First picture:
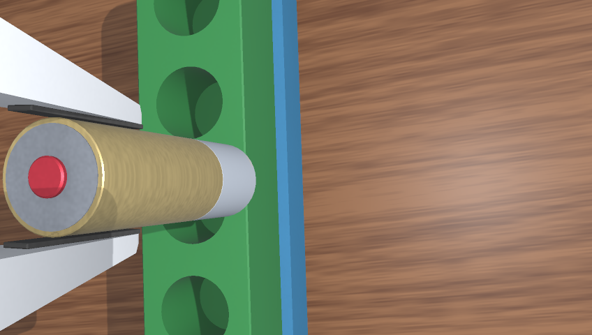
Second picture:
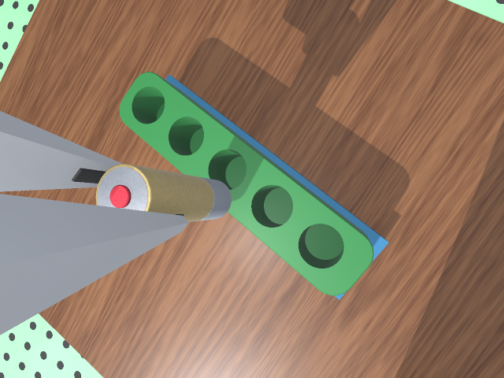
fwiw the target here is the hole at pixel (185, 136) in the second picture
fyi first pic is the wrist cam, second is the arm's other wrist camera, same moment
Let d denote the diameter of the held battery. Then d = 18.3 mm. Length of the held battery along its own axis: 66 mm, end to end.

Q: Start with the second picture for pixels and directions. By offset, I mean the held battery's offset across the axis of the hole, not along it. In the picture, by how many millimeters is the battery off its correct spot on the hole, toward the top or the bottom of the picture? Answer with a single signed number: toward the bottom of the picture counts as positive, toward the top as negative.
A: +26.6 mm

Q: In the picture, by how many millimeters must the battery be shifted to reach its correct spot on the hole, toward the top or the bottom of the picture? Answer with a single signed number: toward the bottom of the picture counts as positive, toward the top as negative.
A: -26.6 mm

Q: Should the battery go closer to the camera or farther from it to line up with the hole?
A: Farther

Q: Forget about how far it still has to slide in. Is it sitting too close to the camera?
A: Yes

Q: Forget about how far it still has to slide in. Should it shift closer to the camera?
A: No
